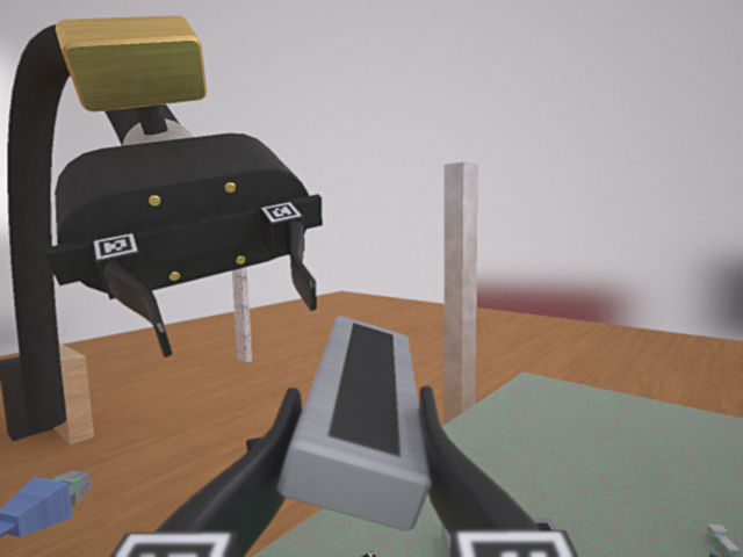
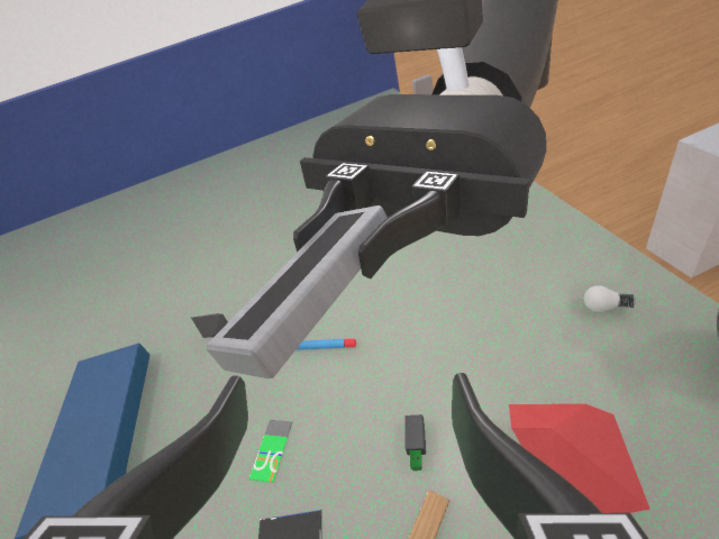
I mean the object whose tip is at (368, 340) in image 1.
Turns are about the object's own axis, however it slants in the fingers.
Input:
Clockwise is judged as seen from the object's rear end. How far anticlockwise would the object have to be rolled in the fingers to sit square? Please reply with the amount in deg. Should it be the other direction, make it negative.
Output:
18
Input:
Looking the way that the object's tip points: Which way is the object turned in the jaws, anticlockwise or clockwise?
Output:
clockwise
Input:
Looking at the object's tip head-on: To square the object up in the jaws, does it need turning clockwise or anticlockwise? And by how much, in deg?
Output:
18° clockwise
